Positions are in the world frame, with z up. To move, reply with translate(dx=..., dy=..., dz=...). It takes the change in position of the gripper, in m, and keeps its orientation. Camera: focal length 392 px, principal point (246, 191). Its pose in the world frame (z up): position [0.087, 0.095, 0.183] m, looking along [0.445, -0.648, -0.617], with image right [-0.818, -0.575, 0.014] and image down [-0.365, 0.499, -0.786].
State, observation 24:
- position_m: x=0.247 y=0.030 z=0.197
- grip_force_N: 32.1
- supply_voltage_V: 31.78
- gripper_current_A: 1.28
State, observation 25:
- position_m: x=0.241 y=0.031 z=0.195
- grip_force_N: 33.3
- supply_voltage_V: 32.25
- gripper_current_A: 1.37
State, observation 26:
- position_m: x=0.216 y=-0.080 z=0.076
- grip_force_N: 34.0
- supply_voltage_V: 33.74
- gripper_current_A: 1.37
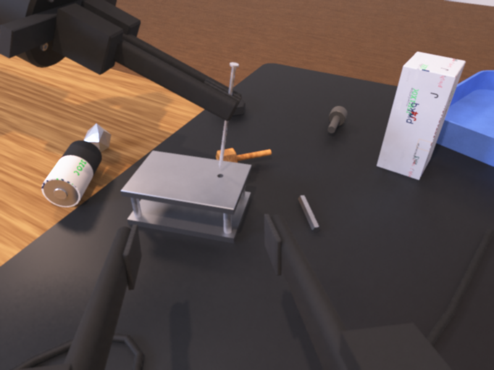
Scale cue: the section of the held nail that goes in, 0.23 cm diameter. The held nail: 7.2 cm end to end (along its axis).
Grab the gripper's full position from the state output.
x=0.216 y=-0.080 z=0.076
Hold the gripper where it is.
translate(dx=0.000, dy=0.000, dz=0.000)
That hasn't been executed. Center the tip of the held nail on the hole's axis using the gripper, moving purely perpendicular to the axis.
translate(dx=-0.003, dy=0.003, dz=0.000)
